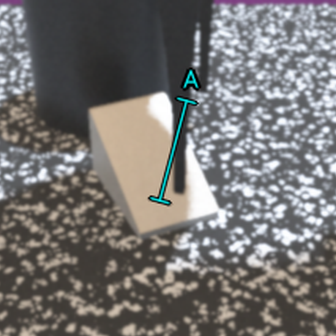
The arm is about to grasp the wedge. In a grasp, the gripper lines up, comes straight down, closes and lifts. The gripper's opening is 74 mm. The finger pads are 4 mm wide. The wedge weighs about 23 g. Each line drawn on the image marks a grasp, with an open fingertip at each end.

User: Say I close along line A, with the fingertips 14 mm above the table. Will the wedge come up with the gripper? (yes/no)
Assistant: no
